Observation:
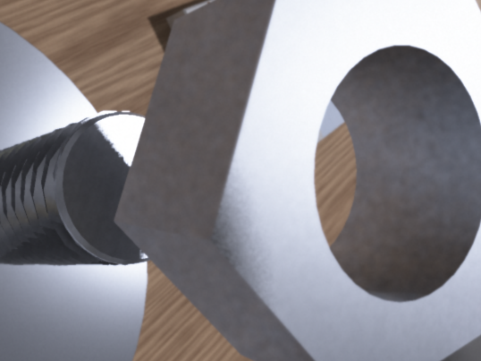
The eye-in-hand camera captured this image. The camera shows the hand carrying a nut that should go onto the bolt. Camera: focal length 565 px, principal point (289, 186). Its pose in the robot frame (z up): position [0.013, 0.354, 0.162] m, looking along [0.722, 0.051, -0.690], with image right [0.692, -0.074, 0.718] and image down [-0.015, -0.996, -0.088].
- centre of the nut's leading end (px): (285, 173)
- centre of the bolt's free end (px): (133, 186)
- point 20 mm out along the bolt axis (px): (217, 173)
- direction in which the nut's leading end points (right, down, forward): [-0.60, -0.02, 0.80]
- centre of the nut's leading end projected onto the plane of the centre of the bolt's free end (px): (163, 191)
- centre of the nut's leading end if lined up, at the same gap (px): (254, 167)
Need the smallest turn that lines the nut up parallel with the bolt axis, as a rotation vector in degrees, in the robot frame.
[-6, 9, 0]
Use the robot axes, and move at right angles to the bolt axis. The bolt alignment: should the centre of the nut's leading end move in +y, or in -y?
+y
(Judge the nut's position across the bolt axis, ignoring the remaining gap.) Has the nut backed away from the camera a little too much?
Yes
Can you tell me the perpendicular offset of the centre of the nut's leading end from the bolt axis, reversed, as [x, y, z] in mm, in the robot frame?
[-5.1, 0.8, 0.0]
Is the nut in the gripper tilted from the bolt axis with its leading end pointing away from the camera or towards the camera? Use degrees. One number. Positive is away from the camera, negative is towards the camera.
10
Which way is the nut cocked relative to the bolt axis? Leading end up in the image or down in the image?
up
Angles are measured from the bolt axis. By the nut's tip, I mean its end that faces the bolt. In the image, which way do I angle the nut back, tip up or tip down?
Tip down
